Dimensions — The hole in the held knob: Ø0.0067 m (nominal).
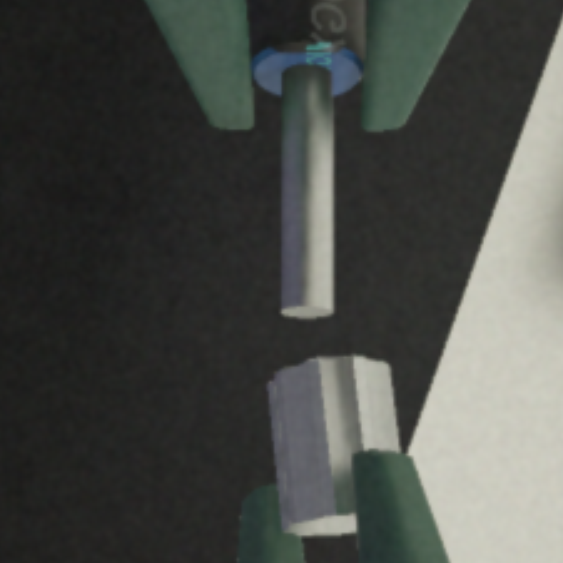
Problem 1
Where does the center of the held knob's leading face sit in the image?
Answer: [329, 376]

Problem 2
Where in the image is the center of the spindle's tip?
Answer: [306, 312]

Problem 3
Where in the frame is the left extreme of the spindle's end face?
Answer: [281, 312]

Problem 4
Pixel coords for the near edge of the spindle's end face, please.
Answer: [306, 306]

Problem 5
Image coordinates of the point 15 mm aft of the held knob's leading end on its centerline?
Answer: [342, 494]

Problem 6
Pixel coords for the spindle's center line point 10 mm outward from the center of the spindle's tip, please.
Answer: [306, 392]

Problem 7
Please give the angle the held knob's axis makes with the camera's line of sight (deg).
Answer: 72.2 degrees

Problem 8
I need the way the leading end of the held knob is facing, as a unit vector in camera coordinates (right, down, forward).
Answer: [-0.10, -0.98, 0.17]

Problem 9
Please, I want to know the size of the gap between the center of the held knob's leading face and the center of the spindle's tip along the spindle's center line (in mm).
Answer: 8.1 mm

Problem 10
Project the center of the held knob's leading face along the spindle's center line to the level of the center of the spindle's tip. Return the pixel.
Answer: [329, 310]

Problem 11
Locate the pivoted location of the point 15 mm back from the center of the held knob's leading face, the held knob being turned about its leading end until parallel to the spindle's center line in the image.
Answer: [329, 497]

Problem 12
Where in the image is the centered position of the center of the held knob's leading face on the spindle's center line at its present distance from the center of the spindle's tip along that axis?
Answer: [306, 377]

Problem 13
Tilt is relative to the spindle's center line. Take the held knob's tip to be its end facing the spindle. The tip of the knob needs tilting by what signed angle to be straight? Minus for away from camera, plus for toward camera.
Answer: +10.0°

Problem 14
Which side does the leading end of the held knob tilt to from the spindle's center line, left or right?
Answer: Left
